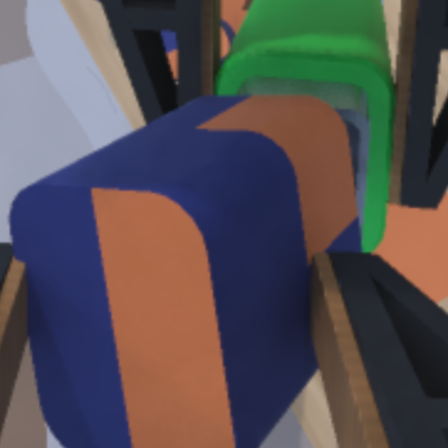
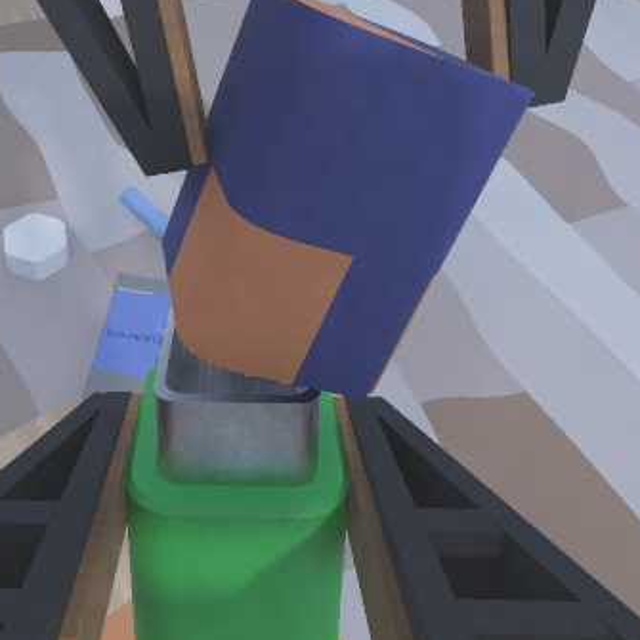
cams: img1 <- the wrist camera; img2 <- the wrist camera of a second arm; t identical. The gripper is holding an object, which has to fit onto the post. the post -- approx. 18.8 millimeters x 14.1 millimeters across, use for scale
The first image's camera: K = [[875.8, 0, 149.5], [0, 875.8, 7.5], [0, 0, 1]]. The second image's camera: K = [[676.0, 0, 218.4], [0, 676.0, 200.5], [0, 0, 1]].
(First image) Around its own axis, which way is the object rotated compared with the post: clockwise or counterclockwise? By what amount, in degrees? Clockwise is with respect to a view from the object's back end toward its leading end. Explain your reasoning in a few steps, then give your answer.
Across its leading end, its midline runs from [256, 94] to [286, 314]
Matched to the post, that would run from [277, 96] to [266, 309]
So it's rolled about 11° counterclockwise
Final answer: counterclockwise, 11 deg
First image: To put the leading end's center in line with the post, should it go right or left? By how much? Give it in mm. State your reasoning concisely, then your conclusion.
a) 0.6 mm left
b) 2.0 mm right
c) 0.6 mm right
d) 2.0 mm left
Leading end at [271, 205], post at [294, 191]
Gap along the axis ≈ 3.8 mm
Pushed straight on, it lands at [274, 189]
Its miss has a component of 19.6 px left
Scale that way ≈ 9.91 px/mm
Offset = 19.6 / 9.91 = 2.0 mm
Final answer: b
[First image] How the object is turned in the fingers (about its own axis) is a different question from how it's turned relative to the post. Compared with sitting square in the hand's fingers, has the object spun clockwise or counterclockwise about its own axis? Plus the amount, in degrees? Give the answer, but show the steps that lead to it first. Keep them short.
Across its leading end, its midline runs from [256, 94] to [286, 314]
Square in the fingers, that would run from [276, 96] to [267, 309]
So it's rolled about 11° counterclockwise
Final answer: counterclockwise, 11 deg
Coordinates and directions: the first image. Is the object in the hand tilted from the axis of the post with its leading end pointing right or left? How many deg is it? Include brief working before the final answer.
Leading end at [271, 205]
20 mm back along its center line: [163, 295]
If it were straight, that would be at [248, 320]
The difference has a component of 89.2 px left
At about 12.8 px/mm, that's 89.2 / 12.8 = 7.0 mm
Its back end leans asin(7.0 / 20) = 20° that way, so its leading end points right
Final answer: right, 20 deg
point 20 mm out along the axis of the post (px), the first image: [278, 297]
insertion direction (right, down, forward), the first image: [0.22, -0.23, 0.95]
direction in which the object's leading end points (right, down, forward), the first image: [0.55, -0.18, 0.82]
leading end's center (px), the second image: [259, 306]
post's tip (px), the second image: [237, 341]
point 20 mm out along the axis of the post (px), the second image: [238, 134]
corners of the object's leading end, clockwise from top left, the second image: [157, 227], [312, 268], [389, 407], [179, 363]
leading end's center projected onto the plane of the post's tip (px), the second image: [258, 341]
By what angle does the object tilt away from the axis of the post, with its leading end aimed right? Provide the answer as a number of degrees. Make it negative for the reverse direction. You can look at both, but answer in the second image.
-20
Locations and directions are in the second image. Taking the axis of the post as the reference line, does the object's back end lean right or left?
right
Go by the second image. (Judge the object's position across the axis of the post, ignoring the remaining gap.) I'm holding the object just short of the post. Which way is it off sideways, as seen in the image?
Right.
